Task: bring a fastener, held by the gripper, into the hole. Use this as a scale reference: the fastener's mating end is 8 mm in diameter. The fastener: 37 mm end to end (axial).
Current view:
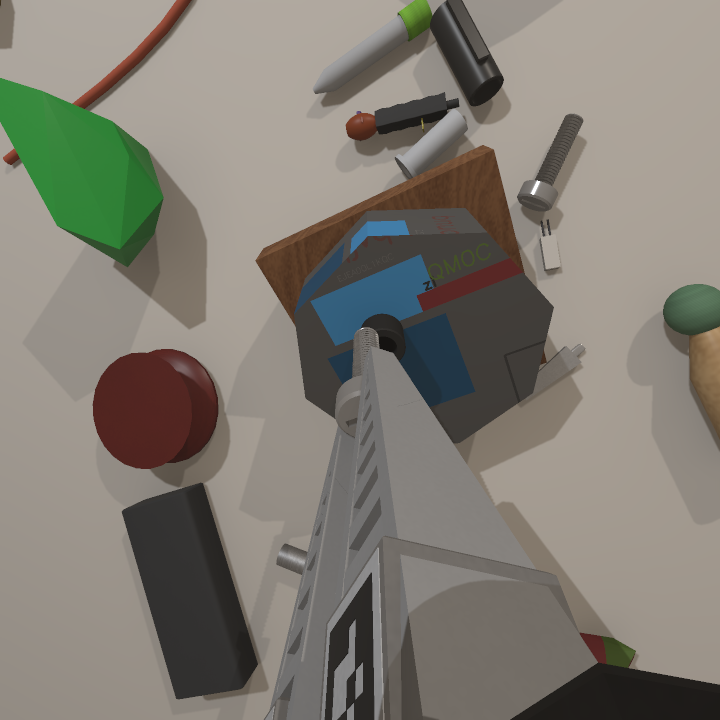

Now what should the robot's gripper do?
Move the fastener 5 mm right and 4 mm away from the camera. Then push it straight in.
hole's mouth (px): (382, 349)
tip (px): (366, 337)
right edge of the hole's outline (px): (397, 348)
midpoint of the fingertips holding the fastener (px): (365, 385)
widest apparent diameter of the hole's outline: 29 px
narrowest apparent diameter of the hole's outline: 24 px
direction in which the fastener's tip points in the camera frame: [0.00, -0.54, 0.84]
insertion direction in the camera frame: [0.00, -0.54, 0.84]
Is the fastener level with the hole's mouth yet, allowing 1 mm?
yes
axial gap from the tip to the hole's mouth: 0 mm
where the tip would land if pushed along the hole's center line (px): (366, 337)
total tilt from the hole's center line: 0 degrees
